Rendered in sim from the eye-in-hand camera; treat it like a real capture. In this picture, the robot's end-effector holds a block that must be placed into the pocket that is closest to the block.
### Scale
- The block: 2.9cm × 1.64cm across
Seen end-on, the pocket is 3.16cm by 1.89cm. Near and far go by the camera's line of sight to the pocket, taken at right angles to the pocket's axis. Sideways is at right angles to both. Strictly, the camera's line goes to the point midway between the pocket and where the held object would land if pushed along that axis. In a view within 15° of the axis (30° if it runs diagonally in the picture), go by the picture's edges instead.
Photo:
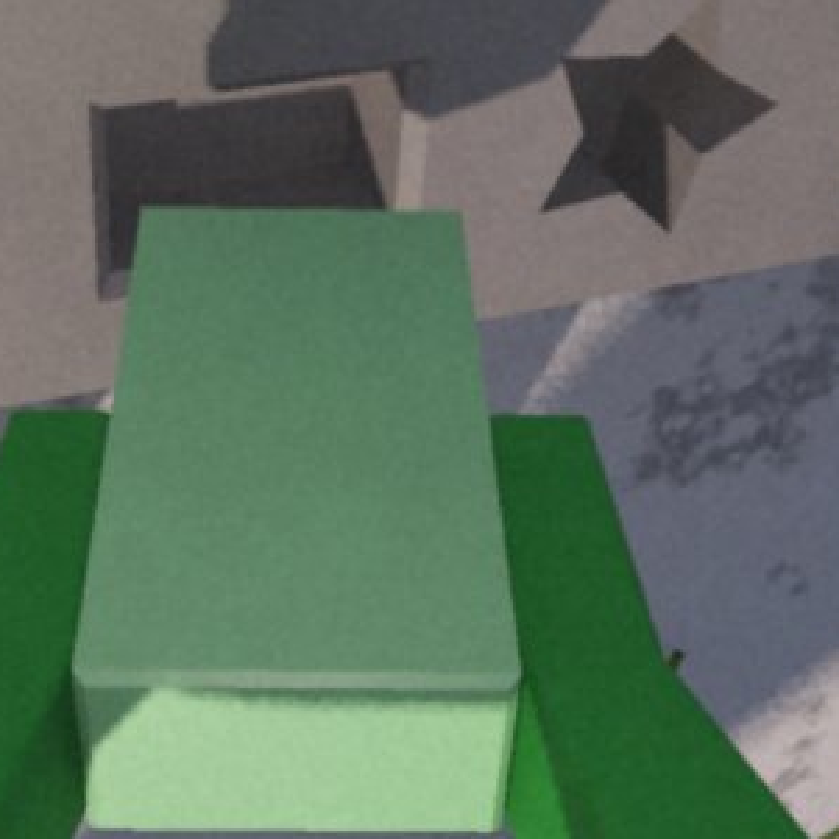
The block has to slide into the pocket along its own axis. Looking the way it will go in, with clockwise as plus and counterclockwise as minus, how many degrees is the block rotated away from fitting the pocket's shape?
-2°

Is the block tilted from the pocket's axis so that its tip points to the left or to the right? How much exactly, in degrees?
Right, 18°
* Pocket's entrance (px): (264, 180)
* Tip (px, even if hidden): (301, 278)
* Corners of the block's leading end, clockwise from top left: (151, 210), (452, 213), (442, 343), (158, 340)
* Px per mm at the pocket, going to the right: 9.9
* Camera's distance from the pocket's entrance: 17.0 cm
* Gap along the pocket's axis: 16.5 mm
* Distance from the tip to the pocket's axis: 2.3 mm
